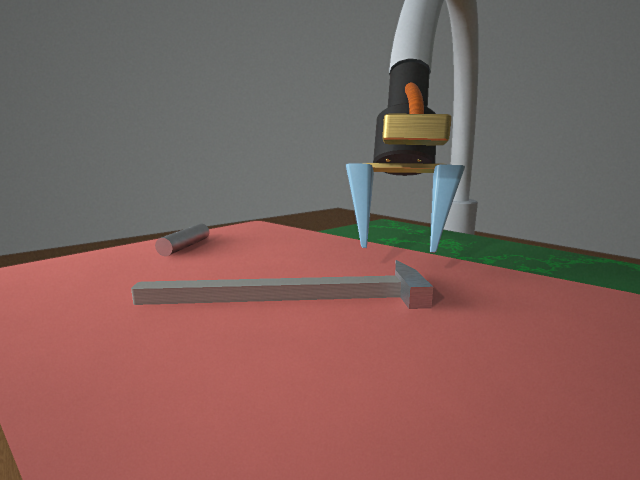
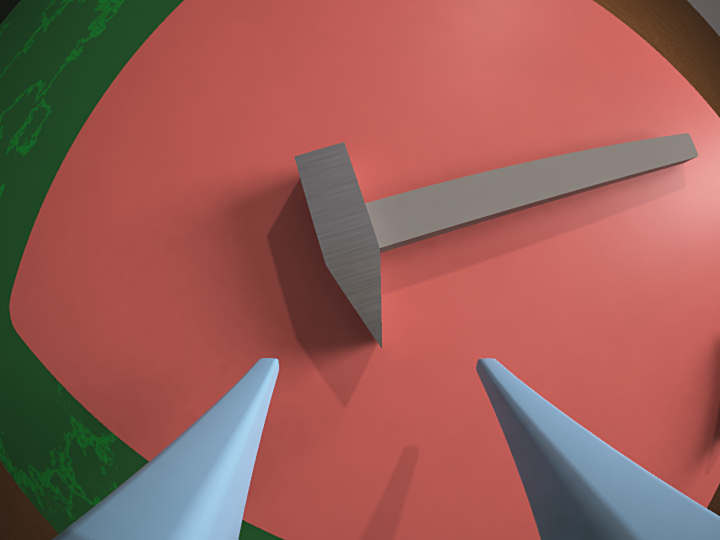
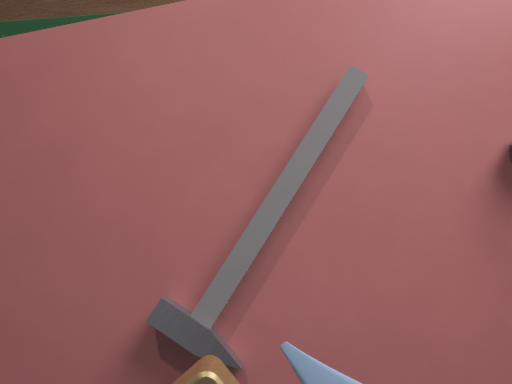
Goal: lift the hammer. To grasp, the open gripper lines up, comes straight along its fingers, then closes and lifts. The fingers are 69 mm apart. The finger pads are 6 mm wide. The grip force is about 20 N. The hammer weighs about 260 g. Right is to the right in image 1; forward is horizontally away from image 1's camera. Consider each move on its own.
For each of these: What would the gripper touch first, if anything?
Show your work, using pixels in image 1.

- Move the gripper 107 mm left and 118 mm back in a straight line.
Path of the gripper's tip: (397, 250) to (294, 290)
Height above the table: 31 mm to 31 mm
Nothing is in the way.
Answer: Nothing

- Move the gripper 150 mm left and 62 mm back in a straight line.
Path of the gripper's tip: (397, 250) to (252, 267)
Height above the table: 31 mm to 31 mm
Nothing is in the way.
Answer: Nothing

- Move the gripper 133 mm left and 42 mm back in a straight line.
Path of the gripper's tip: (397, 250) to (273, 260)
Height above the table: 31 mm to 31 mm
Nothing is in the way.
Answer: Nothing
